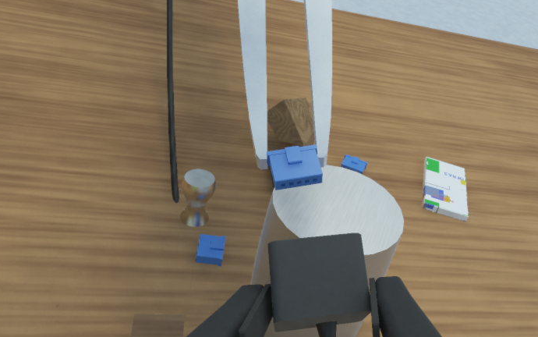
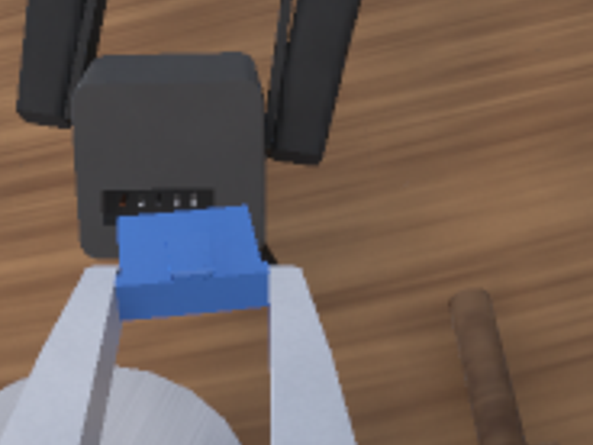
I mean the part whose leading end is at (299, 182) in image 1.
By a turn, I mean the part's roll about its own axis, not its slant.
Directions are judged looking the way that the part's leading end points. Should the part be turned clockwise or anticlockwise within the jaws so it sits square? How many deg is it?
0 deg
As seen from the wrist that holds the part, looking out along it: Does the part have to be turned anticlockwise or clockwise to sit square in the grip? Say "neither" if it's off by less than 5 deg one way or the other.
neither
